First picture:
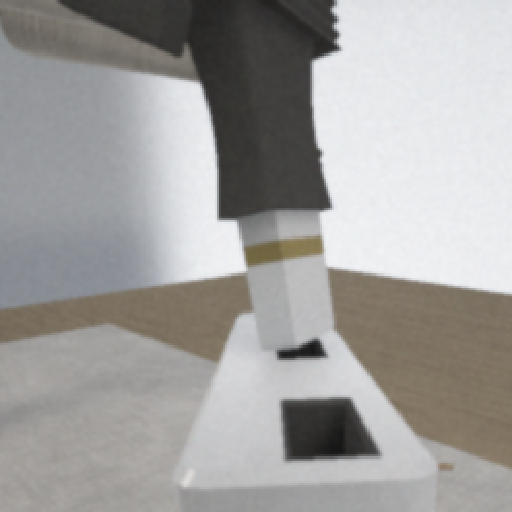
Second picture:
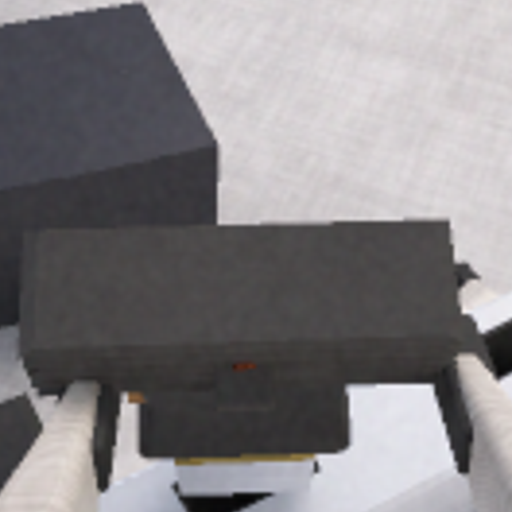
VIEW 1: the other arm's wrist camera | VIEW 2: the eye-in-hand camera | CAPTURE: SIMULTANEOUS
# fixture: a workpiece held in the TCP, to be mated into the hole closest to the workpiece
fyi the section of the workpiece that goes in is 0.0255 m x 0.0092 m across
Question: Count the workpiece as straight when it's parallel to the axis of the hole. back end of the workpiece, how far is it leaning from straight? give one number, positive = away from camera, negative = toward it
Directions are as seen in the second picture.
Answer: -8°
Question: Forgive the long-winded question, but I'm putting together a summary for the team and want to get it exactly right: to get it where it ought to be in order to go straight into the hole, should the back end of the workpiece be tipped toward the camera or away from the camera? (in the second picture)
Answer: Away
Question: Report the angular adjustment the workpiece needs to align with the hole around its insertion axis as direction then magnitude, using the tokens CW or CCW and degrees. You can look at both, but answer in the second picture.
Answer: CCW 26
